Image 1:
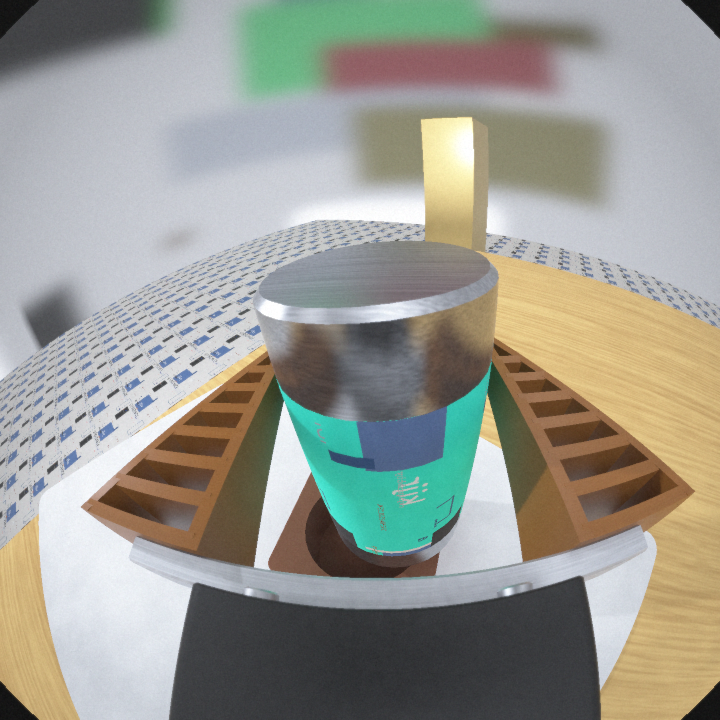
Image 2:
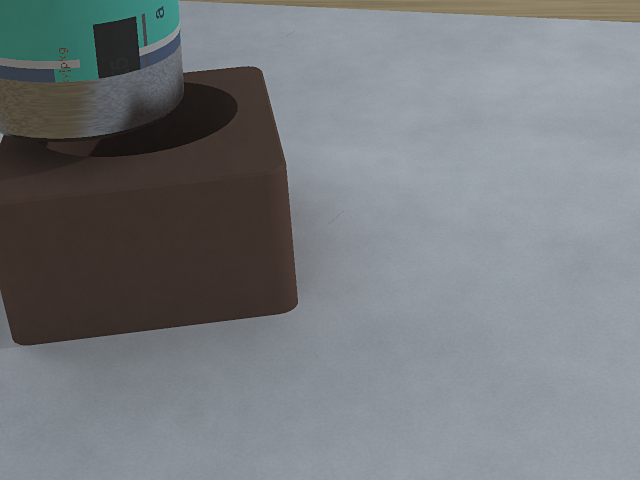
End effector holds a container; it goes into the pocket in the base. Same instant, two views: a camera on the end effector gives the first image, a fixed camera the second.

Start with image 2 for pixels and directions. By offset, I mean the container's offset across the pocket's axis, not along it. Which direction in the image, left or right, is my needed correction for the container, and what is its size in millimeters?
Right, 15.8 mm
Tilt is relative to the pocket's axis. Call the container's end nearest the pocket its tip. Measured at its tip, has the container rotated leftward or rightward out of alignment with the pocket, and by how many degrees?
Leftward, 3°
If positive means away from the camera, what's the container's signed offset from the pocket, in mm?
-7.1 mm
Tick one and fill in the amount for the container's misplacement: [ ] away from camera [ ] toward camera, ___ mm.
Toward camera, 7.1 mm
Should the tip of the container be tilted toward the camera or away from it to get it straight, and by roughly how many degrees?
Toward the camera, 3°
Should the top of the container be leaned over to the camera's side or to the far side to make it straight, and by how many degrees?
To the far side, 3 degrees.
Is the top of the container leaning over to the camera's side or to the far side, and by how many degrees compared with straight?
To the camera's side, 3 degrees.
